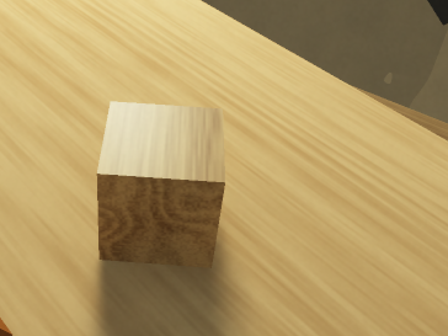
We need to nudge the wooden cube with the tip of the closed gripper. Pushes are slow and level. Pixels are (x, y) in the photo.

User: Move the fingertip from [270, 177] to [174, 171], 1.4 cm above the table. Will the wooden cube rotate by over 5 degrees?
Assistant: Yes.
